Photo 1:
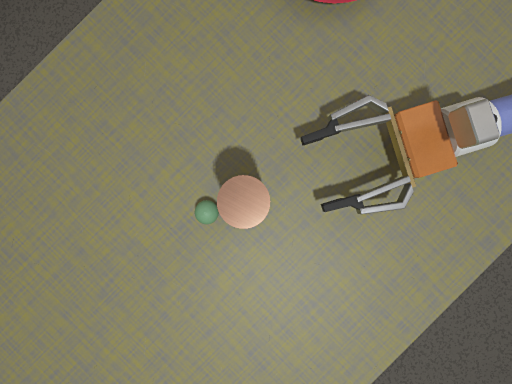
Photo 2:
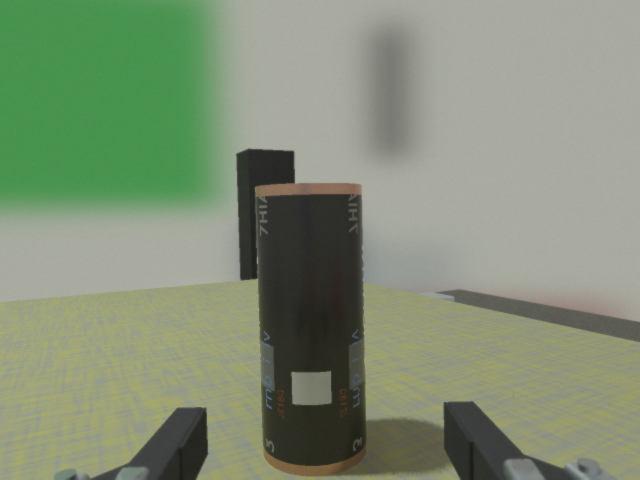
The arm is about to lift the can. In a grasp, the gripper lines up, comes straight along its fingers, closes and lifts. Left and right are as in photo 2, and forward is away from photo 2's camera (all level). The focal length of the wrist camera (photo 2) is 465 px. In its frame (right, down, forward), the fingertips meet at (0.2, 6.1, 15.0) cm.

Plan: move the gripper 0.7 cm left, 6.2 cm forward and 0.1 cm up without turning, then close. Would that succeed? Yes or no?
No
